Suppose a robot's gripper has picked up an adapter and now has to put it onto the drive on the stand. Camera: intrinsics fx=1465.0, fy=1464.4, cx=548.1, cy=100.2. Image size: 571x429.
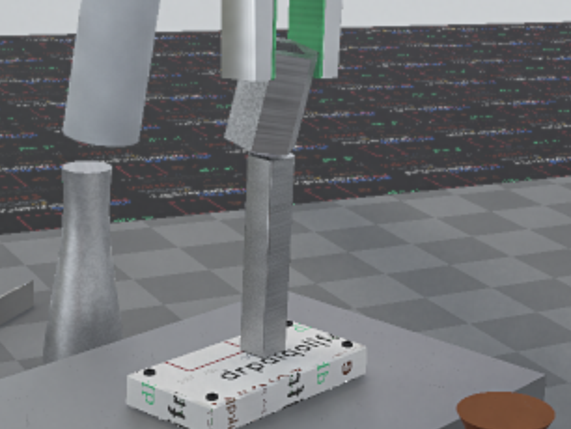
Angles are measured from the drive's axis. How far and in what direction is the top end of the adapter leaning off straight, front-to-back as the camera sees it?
4° toward the camera
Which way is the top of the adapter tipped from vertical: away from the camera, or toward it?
toward
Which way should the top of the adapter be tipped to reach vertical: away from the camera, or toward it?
away
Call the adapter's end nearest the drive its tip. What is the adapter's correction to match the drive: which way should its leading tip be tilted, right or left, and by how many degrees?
Right, 11 degrees
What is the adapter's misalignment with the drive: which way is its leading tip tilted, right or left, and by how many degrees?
Left, 11 degrees
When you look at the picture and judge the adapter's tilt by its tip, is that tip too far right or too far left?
The tip is too far left.
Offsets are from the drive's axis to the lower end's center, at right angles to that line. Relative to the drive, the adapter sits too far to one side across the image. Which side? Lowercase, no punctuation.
left
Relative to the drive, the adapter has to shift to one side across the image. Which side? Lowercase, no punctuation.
right
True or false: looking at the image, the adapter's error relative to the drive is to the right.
False
